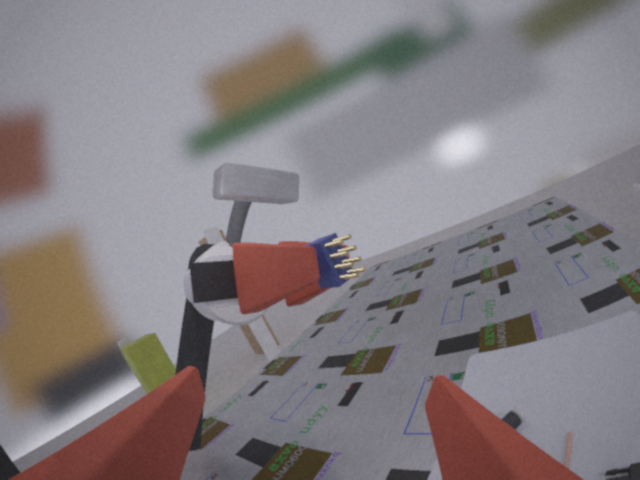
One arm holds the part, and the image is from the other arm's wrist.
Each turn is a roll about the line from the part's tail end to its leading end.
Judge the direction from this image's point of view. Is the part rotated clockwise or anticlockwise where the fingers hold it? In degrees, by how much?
Anticlockwise, 22°

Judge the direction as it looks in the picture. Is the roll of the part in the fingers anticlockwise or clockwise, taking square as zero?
Anticlockwise

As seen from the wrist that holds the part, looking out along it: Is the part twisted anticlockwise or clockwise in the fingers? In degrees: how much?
Clockwise, 22°
